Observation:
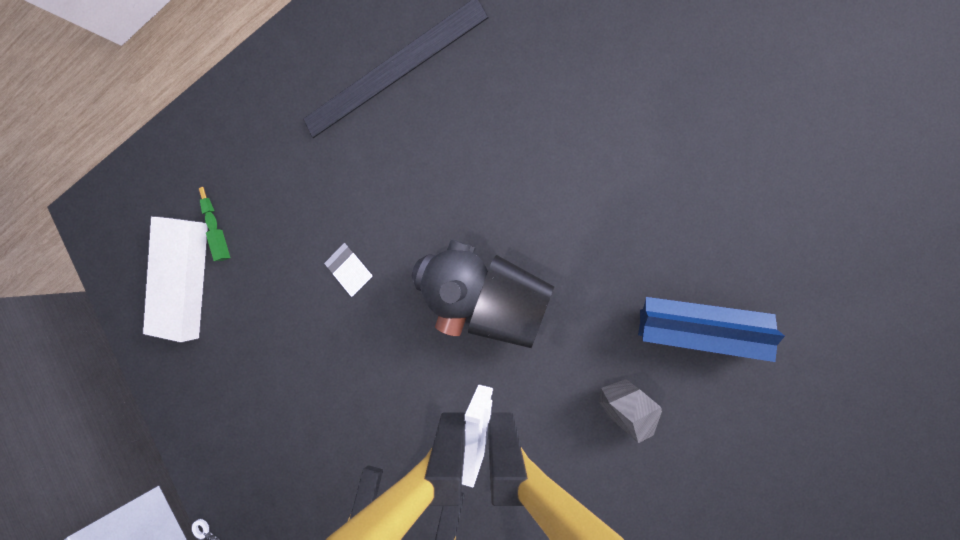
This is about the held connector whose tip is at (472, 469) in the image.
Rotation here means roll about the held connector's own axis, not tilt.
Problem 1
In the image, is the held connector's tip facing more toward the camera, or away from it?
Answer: away

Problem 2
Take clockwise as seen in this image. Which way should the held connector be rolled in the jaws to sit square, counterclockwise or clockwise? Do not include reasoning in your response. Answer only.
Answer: counterclockwise

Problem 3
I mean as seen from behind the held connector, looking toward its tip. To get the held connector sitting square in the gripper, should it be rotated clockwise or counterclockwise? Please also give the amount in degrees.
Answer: 14.8 deg counterclockwise

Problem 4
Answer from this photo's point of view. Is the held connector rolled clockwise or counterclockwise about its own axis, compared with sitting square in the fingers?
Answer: clockwise
